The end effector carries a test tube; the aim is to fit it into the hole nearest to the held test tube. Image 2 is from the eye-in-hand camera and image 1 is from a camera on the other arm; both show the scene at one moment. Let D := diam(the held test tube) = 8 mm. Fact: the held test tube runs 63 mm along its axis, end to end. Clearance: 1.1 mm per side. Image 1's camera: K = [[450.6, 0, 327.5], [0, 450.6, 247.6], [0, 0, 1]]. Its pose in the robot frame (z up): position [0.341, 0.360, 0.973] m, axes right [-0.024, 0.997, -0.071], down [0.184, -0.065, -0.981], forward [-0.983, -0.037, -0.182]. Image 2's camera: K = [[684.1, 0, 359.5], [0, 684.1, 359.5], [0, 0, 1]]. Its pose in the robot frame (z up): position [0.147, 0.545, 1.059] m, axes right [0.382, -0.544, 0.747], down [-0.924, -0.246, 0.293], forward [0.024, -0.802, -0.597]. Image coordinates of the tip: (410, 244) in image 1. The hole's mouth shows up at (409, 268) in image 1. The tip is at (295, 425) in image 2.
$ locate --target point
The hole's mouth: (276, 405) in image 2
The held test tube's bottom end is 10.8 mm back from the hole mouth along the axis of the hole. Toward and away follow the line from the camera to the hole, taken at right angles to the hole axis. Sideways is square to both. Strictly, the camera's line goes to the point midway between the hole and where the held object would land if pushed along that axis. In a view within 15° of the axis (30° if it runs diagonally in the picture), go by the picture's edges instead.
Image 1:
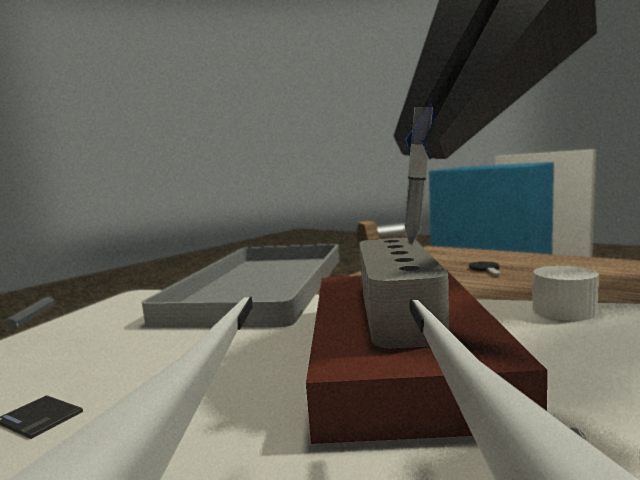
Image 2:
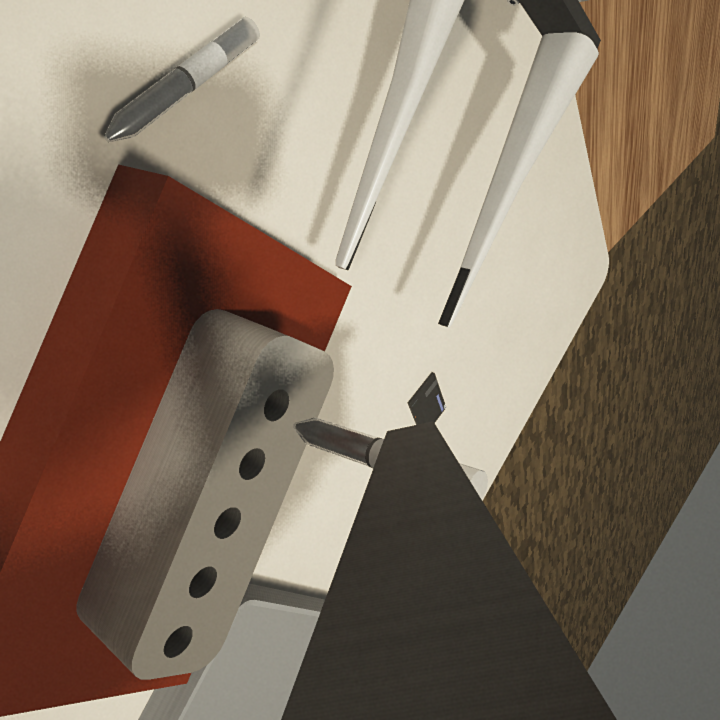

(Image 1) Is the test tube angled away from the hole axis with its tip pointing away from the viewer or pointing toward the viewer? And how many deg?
Away, 6°
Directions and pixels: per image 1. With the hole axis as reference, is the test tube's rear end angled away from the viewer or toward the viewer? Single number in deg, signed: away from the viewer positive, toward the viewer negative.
-6
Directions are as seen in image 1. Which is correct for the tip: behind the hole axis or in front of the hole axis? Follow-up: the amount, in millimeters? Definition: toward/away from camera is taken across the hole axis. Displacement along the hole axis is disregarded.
Behind, 2.9 mm
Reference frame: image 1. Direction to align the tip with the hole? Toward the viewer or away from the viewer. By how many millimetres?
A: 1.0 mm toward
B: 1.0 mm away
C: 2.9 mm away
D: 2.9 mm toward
D
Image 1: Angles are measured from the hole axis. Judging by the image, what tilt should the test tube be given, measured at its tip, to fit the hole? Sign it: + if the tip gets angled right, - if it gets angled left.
7°
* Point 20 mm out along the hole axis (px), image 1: (408, 226)
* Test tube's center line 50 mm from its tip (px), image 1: (420, 138)
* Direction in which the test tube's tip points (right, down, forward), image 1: [-0.04, 0.95, 0.30]
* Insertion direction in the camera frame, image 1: [0.07, 0.98, 0.18]
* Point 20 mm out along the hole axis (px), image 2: (324, 428)
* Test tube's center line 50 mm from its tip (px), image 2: (432, 471)
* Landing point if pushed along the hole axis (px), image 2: (270, 413)
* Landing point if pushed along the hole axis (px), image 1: (411, 266)
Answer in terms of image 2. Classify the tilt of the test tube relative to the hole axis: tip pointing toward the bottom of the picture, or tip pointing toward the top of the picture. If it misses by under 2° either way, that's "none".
Down
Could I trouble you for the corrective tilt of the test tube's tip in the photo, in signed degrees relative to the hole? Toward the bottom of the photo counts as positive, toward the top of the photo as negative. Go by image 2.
-6°
